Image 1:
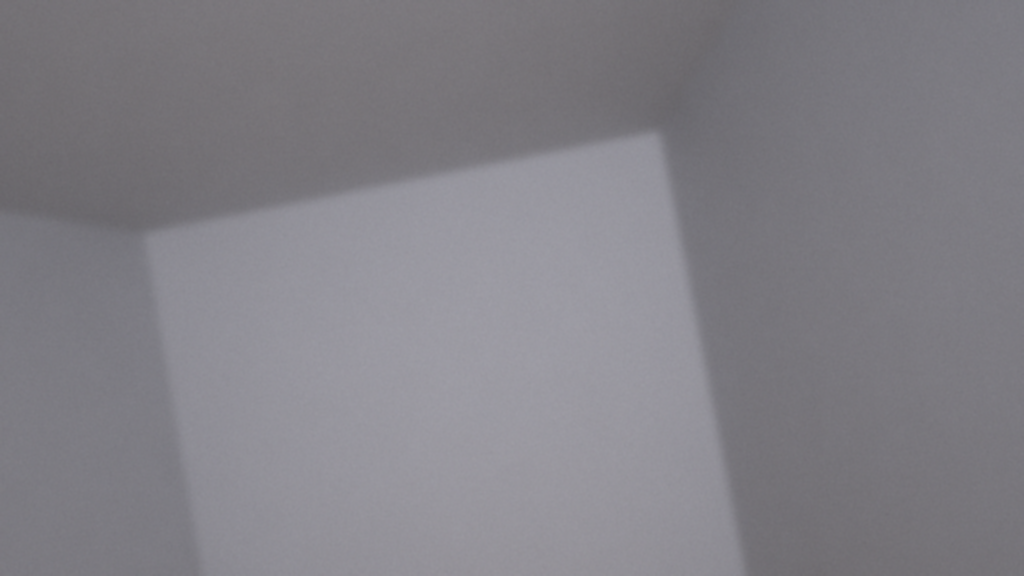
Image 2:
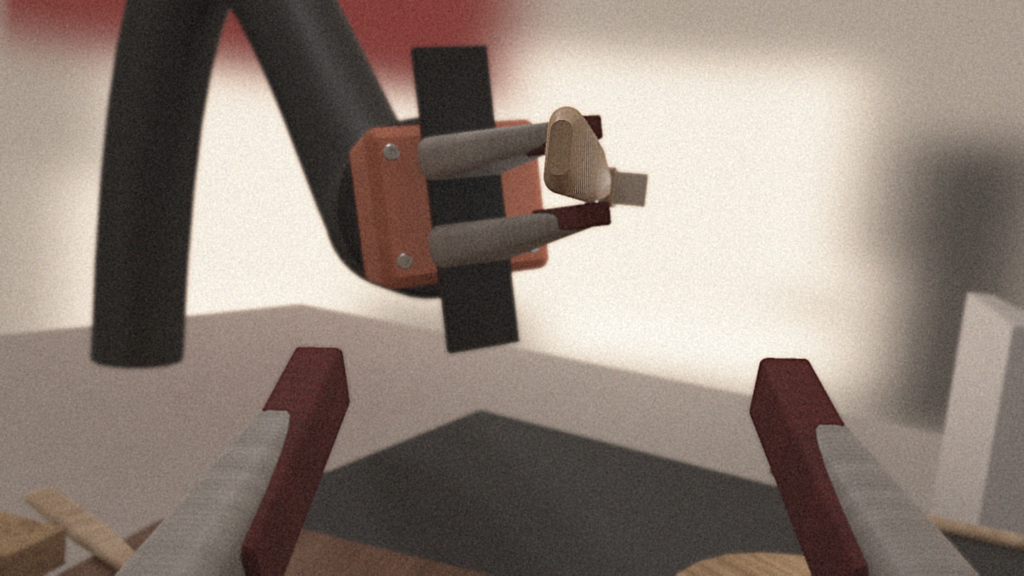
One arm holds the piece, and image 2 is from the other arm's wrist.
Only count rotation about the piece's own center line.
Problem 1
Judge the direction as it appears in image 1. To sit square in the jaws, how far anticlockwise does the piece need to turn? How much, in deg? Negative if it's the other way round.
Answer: -12
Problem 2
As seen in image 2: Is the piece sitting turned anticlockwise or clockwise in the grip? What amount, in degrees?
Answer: 12° clockwise
